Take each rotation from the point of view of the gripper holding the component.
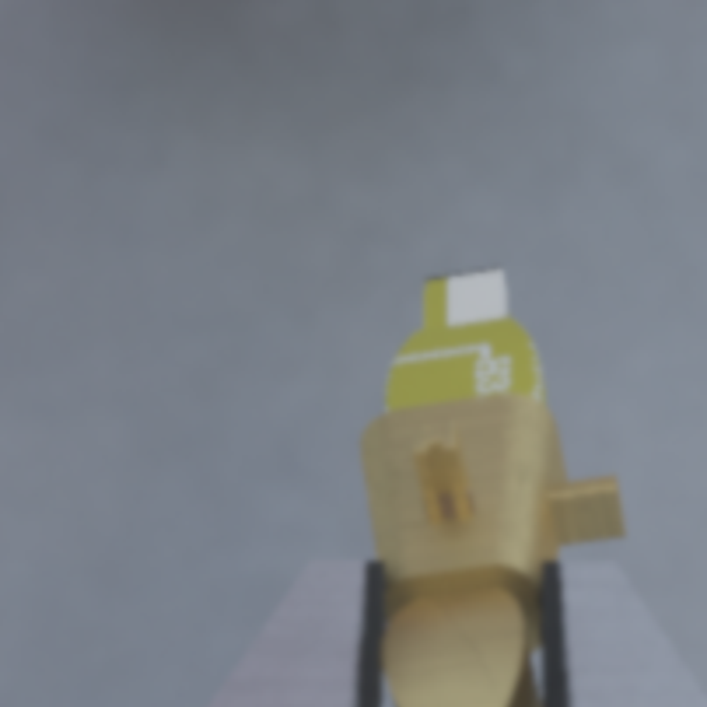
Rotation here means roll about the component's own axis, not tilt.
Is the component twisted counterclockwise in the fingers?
Yes

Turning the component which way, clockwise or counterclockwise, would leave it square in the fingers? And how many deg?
11° clockwise

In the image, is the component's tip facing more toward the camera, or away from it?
Away
